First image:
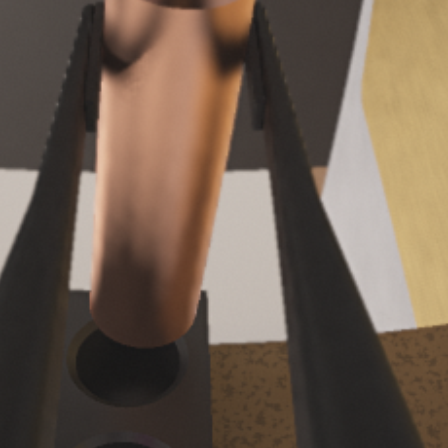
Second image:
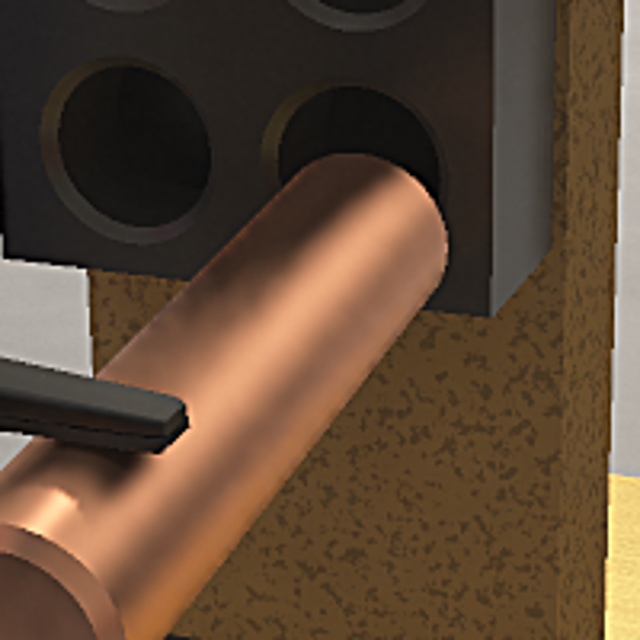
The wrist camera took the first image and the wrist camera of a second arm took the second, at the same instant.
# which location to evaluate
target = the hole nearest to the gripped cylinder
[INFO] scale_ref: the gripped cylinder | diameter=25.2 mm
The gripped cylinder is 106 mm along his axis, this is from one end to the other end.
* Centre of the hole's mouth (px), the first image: [127, 357]
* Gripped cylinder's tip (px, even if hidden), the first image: [142, 309]
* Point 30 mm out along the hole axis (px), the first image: [122, 292]
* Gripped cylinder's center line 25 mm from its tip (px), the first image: [150, 250]
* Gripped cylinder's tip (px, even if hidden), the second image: [367, 231]
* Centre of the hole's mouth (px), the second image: [353, 174]
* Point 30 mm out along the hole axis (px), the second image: [275, 238]
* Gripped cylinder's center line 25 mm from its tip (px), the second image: [301, 306]
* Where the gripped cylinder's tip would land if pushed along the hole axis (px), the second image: [397, 204]
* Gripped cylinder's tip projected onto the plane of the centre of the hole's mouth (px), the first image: [144, 335]

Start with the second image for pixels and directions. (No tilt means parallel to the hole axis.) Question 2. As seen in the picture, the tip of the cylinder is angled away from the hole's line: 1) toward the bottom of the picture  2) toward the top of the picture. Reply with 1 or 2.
2

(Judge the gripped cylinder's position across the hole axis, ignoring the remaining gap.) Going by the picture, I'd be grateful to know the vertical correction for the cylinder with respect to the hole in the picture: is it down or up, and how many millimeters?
Up, 3.8 mm

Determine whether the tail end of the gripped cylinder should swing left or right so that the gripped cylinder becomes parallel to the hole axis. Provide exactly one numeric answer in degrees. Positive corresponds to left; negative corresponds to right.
0

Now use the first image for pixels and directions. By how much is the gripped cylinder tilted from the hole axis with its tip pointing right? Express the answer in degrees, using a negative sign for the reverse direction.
-5

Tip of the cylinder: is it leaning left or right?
Left.
